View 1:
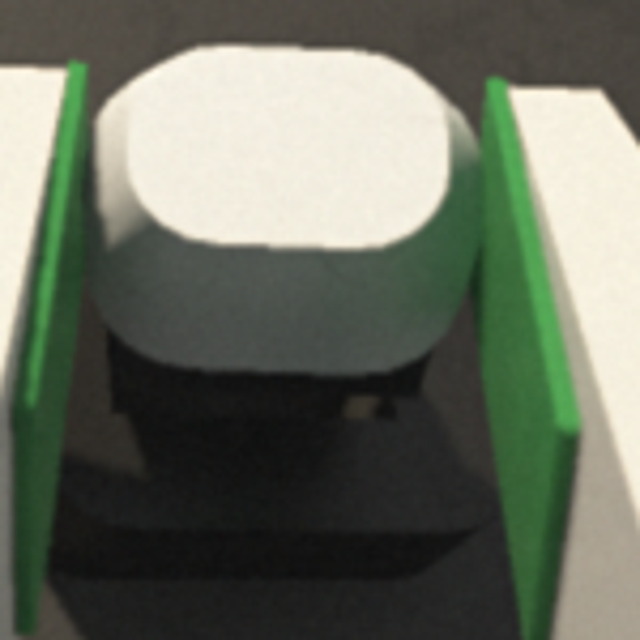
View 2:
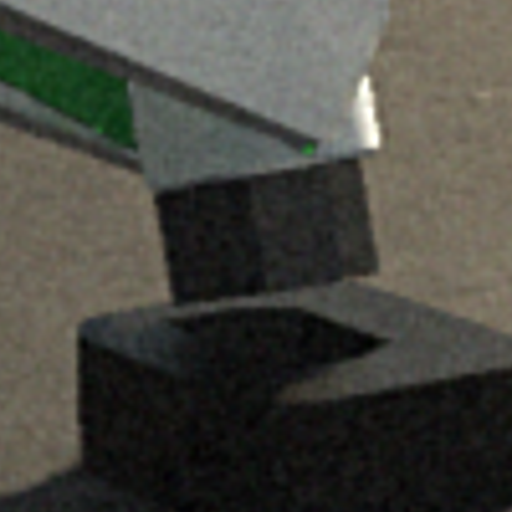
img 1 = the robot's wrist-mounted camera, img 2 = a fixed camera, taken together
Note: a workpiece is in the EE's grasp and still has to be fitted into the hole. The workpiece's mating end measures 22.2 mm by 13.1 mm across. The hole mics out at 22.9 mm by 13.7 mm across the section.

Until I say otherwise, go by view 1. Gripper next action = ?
Swing the workpiece's back end 16° right, pivoting on its leading end. Turn it 7° counterclockwise, as seen from its back end. Then slide it straight in.
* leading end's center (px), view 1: (269, 311)
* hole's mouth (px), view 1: (249, 332)
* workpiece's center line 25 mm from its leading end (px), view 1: (285, 166)
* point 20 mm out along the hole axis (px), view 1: (337, 221)
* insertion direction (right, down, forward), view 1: [-0.30, 0.45, 0.84]
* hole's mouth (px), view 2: (283, 334)
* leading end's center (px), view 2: (282, 289)
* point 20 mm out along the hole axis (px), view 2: (280, 125)
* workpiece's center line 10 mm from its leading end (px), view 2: (264, 183)
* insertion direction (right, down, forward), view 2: [0.02, 0.99, 0.13]
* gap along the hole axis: 4.4 mm
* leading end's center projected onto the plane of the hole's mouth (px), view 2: (283, 335)
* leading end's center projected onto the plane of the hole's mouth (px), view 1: (251, 334)
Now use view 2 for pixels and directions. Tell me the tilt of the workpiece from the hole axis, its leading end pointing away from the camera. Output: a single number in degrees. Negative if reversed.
-13
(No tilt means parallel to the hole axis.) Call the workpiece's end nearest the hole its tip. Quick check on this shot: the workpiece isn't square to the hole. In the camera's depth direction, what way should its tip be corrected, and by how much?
Away from the camera, 13°
